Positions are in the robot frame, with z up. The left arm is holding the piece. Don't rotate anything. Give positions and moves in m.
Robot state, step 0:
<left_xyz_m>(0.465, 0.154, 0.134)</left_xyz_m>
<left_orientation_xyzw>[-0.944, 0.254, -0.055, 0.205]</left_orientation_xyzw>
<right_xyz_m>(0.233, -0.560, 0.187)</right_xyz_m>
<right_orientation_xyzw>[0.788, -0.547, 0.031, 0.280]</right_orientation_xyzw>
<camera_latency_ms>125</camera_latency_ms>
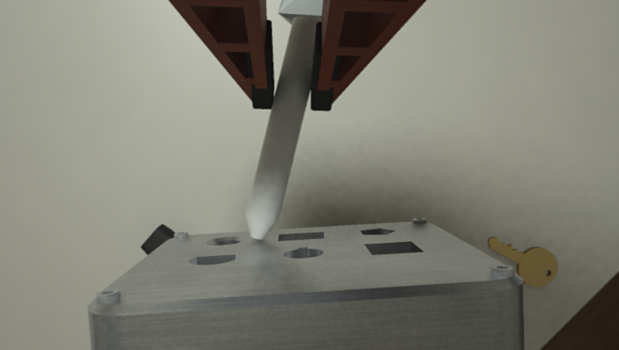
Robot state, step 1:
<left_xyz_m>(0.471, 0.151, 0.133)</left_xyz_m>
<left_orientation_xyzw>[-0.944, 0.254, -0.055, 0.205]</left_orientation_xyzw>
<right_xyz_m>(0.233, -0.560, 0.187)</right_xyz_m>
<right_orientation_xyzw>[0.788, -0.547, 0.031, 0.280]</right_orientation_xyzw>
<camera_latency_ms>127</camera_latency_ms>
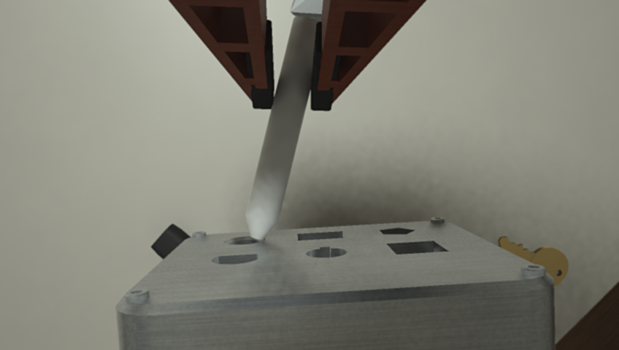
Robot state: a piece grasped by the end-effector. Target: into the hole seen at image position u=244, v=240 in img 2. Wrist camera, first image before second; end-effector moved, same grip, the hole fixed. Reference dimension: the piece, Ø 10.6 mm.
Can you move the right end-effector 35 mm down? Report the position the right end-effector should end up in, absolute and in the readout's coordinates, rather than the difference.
(0.233, -0.560, 0.152)
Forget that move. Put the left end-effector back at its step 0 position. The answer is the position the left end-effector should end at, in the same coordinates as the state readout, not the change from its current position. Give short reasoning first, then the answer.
Now at (0.471, 0.151, 0.133)
Move by (-0.006, 0.003, 0.001)
x: 0.471 - 0.006 = 0.465
y: 0.151 + 0.003 = 0.154
z: 0.133 + 0.001 = 0.134
=> (0.465, 0.154, 0.134)
